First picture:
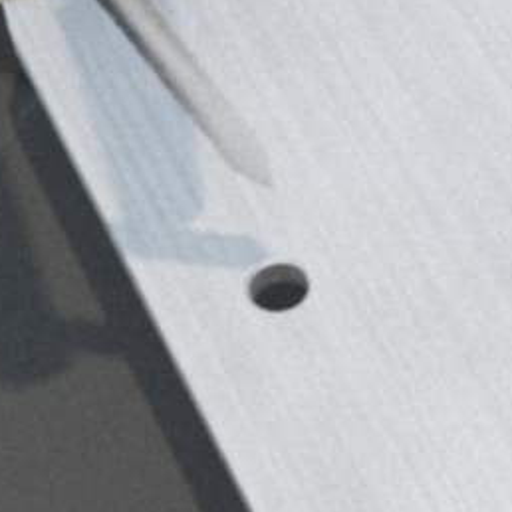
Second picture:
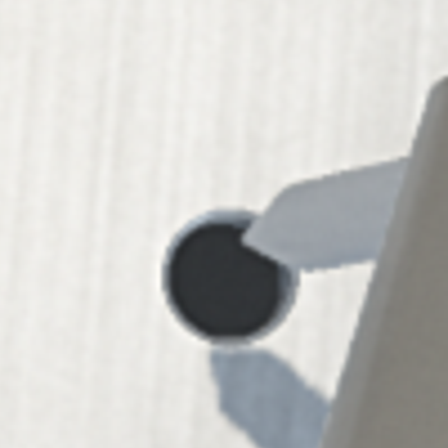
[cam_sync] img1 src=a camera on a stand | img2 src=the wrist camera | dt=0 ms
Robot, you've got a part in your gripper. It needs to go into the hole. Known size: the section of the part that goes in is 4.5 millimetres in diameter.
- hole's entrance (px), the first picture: (278, 285)
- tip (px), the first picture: (272, 186)
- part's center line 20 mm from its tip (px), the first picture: (197, 91)
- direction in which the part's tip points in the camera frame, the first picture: [0.31, 0.53, 0.79]
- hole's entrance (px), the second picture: (230, 276)
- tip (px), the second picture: (249, 238)
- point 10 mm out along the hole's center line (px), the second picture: (256, 256)
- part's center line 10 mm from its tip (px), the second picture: (337, 220)
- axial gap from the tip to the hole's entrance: 17 mm
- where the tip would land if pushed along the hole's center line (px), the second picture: (205, 274)
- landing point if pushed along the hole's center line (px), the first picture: (290, 280)
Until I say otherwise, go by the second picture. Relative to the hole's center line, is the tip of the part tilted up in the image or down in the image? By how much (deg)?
1 degree up
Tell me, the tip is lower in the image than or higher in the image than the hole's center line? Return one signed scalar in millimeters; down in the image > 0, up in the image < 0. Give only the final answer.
0
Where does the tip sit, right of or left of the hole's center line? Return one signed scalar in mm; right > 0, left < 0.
-1
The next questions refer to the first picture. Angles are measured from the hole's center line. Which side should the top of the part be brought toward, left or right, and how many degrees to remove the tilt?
Right, 16°
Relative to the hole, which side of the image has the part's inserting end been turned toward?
Right
